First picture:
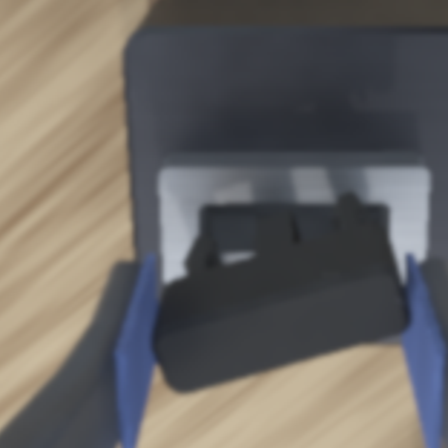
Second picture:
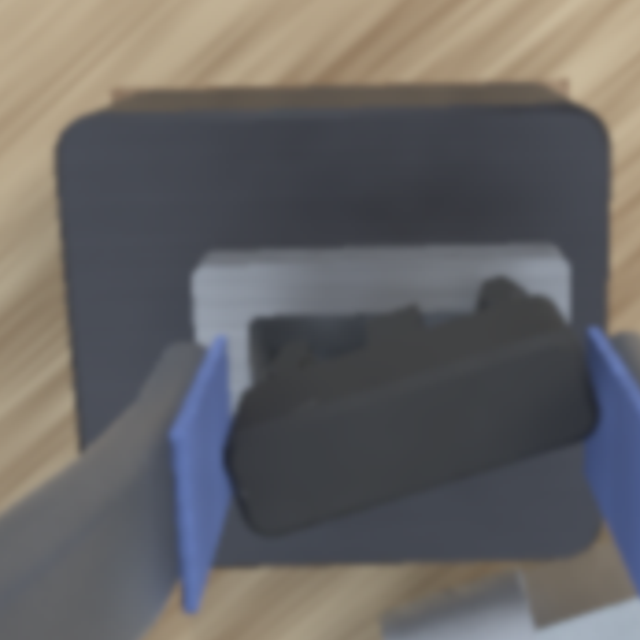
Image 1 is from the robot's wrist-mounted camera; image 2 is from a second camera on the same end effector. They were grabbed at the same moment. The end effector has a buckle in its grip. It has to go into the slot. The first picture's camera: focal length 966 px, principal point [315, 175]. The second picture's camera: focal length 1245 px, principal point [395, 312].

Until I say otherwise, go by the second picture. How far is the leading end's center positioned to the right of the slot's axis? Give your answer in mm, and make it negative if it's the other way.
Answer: 2.3
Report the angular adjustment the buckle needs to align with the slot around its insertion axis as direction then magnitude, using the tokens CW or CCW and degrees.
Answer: CW 17
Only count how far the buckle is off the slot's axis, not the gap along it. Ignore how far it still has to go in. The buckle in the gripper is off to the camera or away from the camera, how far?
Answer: To the camera, 1.0 mm.
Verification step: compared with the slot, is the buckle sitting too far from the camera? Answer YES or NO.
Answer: NO
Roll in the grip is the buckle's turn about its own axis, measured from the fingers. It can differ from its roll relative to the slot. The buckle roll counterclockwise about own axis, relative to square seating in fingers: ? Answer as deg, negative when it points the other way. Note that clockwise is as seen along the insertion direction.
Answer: 17
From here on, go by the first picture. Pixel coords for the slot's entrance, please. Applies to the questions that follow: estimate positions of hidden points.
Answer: [294, 228]
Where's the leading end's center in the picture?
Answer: [280, 235]
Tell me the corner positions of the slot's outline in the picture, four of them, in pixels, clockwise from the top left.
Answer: [197, 203], [391, 202], [389, 252], [199, 254]
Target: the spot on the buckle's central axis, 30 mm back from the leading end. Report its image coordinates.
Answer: [281, 324]
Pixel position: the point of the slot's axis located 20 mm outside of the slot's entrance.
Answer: [297, 282]
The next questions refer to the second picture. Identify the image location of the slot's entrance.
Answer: [383, 350]
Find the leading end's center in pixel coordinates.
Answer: [402, 340]
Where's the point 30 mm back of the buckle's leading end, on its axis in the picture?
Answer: [410, 430]
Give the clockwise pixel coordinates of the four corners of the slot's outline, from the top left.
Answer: [246, 316], [517, 309], [517, 383], [250, 390]
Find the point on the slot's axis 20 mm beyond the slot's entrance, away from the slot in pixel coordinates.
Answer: [384, 406]
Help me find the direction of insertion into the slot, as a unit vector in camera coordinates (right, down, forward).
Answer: [-0.02, -0.25, 0.97]
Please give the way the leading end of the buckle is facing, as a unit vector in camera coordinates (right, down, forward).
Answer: [-0.02, -0.25, 0.97]
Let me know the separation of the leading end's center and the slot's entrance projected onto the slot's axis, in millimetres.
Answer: 0.2 mm
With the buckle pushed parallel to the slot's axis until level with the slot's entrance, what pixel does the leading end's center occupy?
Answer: [402, 340]
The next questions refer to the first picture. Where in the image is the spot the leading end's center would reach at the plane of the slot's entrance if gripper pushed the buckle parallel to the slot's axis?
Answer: [280, 234]
